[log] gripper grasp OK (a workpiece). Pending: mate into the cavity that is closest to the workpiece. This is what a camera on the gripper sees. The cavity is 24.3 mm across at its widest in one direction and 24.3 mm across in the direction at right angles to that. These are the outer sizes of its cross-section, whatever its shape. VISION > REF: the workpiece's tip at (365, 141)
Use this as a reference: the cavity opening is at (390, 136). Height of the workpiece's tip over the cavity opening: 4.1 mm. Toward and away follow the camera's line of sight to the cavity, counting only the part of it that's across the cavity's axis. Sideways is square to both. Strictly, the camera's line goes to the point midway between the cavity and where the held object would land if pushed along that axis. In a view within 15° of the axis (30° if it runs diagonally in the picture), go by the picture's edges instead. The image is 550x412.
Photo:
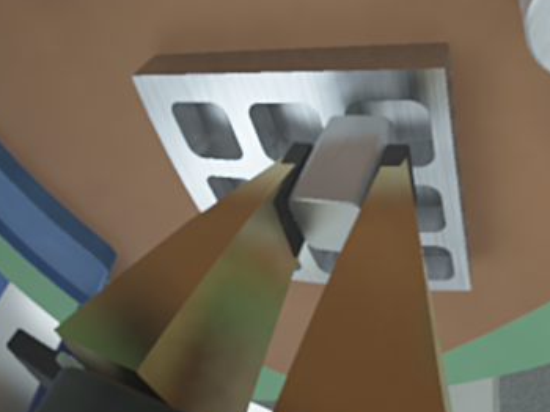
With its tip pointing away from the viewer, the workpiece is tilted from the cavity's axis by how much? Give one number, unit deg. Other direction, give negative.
-1

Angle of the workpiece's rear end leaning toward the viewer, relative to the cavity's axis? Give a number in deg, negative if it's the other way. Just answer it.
-1

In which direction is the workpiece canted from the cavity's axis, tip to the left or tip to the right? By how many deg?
right, 2°

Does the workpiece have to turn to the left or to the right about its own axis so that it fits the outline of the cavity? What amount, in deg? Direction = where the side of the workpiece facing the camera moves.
0°

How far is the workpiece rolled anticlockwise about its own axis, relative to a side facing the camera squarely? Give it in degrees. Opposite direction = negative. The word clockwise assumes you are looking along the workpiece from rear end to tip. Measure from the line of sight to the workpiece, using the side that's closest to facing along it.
27

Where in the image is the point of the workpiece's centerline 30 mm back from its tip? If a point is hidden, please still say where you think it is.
(333, 226)

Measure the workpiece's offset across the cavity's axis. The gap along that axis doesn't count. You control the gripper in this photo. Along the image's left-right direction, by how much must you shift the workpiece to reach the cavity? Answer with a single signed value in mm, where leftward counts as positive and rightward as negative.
-6.1 mm

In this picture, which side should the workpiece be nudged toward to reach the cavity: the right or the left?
It should be nudged toward the right.

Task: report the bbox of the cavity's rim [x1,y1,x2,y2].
[340, 100, 437, 167]

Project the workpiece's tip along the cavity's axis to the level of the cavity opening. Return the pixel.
(368, 132)

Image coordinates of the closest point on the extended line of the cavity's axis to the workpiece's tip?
(387, 145)

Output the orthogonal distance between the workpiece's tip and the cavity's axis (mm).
6.2 mm
